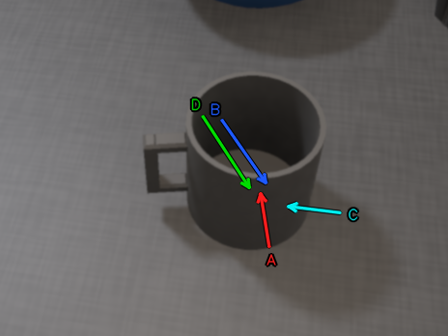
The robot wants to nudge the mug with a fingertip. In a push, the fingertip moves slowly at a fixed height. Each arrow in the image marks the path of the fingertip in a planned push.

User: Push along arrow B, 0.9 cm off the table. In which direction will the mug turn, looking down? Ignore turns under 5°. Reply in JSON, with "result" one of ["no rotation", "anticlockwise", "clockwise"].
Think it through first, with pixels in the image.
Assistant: The push goes from (222, 120) to (265, 182).
In the image, it goes mostly down.
The center of mass is at (242, 168). Projected to the push's height, it's at (240, 190).
The push's line passes right of the center of mass.
Pushing down, right of the center of mass, turns it clockwise.
Answer: {"result": "clockwise"}
